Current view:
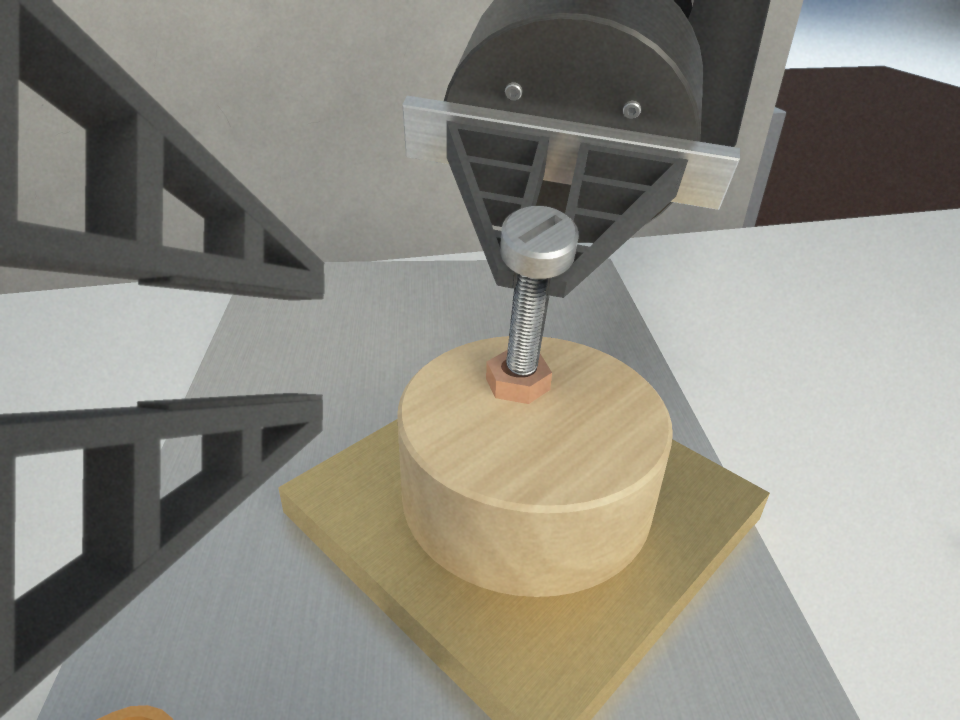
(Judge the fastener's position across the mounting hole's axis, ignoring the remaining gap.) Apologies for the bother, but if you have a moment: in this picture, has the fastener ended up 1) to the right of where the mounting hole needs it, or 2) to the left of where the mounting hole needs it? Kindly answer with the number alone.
1

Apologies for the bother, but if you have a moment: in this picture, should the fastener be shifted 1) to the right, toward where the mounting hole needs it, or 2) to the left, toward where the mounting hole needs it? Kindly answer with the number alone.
2

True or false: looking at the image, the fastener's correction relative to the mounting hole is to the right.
False

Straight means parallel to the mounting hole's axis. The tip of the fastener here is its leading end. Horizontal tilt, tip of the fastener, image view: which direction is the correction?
Right

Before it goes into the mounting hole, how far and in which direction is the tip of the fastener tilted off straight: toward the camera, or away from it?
18° away from the camera

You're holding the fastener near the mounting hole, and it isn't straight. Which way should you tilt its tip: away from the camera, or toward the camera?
toward
